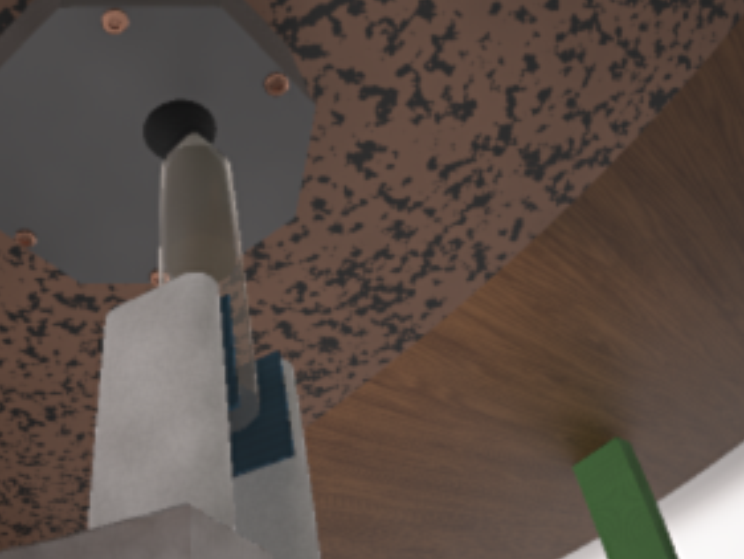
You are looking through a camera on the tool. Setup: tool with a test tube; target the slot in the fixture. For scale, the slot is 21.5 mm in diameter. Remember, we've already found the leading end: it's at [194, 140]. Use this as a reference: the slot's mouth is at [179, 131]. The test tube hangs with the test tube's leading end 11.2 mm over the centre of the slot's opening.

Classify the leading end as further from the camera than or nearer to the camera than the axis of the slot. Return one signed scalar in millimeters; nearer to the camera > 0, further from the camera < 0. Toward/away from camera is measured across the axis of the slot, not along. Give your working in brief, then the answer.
Leading end at [194, 140], slot at [179, 131]
Gap along the axis ≈ 11.2 mm
Pushed straight in, it lands at [191, 119]
Its miss has a component of 11.1 px nearer to the camera
Scale that way ≈ 2.92 px/mm
Offset = 11.1 / 2.92 = 3.8 mm
=> +3.8

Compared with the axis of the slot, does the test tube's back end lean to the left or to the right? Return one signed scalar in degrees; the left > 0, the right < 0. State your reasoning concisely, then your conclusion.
Leading end at [194, 140]
50 mm back along its center line: [201, 266]
If it were straight, that would be at [211, 271]
The difference has a component of 9.6 px to the left
At about 4.71 px/mm, that's 9.6 / 4.71 = 2.0 mm
Its back end leans asin(2.0 / 50) = 2° that way, so its leading end points to the right
=> +2

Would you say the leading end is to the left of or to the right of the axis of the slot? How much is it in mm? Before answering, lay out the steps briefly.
Leading end at [194, 140], slot at [179, 131]
Gap along the axis ≈ 11.2 mm
Pushed straight in, it lands at [191, 119]
Its miss has a component of 12.7 px to the right
Scale that way ≈ 3.47 px/mm
Offset = 12.7 / 3.47 = 3.7 mm
=> 3.7 mm right
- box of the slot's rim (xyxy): [142, 99, 216, 161]
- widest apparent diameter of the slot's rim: 74 px
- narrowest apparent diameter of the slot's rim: 61 px
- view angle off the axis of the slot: 33°
